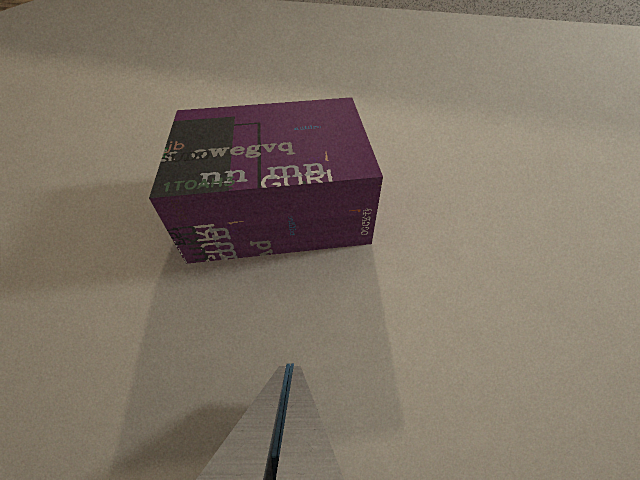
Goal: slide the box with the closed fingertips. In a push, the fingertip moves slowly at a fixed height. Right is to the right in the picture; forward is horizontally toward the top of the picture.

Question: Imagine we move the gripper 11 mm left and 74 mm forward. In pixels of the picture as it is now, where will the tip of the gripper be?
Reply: (277, 213)

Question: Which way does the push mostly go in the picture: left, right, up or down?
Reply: up

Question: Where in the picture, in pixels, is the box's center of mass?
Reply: (273, 176)

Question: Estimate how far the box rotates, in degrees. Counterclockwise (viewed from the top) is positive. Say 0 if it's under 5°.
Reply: 0
